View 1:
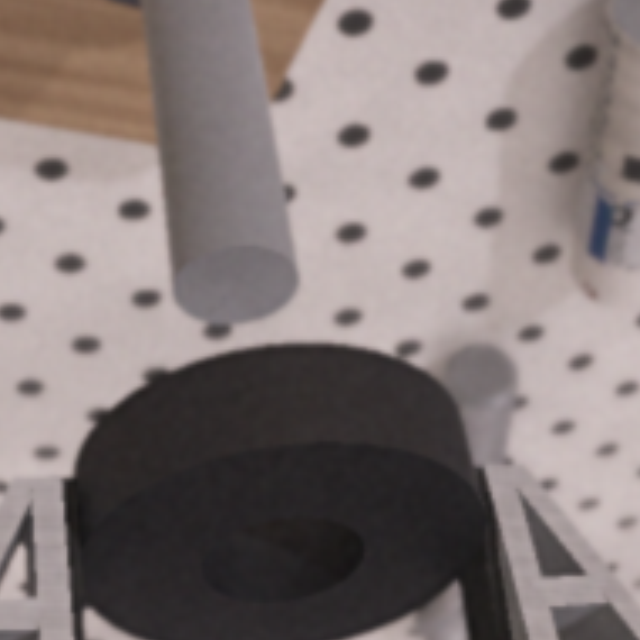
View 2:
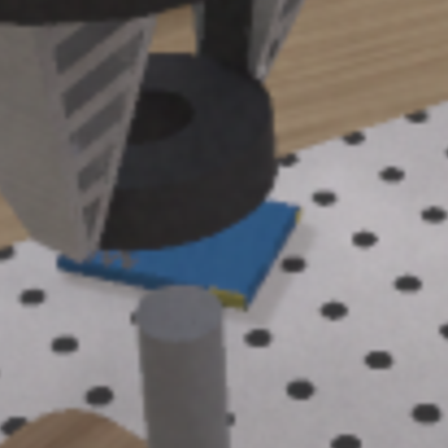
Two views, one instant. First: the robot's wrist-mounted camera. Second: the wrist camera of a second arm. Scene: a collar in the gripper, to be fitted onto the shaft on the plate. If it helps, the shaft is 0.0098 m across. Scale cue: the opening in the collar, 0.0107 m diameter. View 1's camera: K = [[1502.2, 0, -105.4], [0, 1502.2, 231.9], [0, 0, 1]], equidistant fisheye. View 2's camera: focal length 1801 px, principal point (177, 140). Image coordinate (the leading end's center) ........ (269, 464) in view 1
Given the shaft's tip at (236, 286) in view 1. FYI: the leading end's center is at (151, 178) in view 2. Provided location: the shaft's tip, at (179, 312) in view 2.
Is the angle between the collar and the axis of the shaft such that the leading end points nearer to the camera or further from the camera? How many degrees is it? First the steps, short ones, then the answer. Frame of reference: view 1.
If it were straight, the collar would be seen about 60° from end-on
It's seen about 56° from end-on
Its tail end leans 60 - 56 = 4° nearer to the camera, so its leading end points further from the camera
Answer: 4° further
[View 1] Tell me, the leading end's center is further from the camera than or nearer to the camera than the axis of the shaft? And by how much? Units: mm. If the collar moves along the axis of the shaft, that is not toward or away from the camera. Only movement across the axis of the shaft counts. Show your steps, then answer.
View 1: leading end at (269, 464), shaft at (236, 286)
View 2: leading end at (151, 178), shaft at (179, 312)
Let g be the gap along the axis, d the offset away from view 1's camera, and s the offset to the right in view 1
s ≈ 0.8 mm
In view 1 it looks 12.2 mm out along the axis: 0.8 g + 0.6 d = 12.2
In view 2 it looks -1.9 mm across the axis (right is positive): 0.94 d + 0.33 s = -1.9
Solving: g = 17.0 mm, d = -2.3 mm
Answer: 2.3 mm nearer
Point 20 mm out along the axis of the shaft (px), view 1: (263, 519)
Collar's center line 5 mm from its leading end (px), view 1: (278, 526)
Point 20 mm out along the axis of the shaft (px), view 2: (168, 162)
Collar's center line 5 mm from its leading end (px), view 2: (146, 138)
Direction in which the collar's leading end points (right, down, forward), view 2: [0.10, 0.85, 0.52]
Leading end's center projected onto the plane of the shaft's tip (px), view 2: (161, 305)
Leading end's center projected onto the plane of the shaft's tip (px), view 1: (244, 267)
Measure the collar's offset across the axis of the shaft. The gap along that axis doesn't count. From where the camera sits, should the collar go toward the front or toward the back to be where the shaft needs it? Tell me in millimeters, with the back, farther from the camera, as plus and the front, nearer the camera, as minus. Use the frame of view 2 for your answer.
-1.5 mm
